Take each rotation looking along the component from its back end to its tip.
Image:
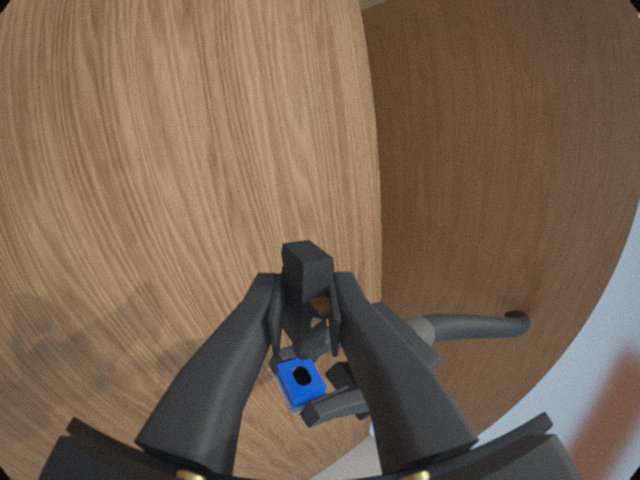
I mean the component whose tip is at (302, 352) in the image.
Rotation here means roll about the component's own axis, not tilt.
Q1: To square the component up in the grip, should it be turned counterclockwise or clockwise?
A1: clockwise
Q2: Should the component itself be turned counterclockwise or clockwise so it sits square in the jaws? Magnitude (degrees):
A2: clockwise, 27°
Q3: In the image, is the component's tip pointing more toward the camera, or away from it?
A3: away
